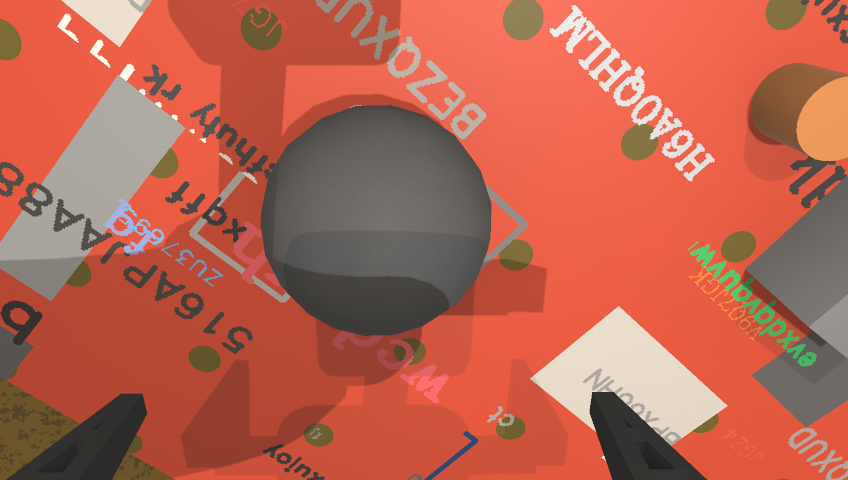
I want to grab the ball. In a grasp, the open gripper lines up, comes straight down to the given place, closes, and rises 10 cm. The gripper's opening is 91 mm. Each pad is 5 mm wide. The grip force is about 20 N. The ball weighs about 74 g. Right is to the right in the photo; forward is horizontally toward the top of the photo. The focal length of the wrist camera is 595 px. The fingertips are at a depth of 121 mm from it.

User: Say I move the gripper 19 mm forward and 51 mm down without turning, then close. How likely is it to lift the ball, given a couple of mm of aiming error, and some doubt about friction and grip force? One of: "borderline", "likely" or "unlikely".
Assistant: likely

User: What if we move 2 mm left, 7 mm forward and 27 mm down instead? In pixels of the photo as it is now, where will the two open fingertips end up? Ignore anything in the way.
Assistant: (178, 303) and (556, 302)

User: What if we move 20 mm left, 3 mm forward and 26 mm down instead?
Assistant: (102, 323) and (480, 322)
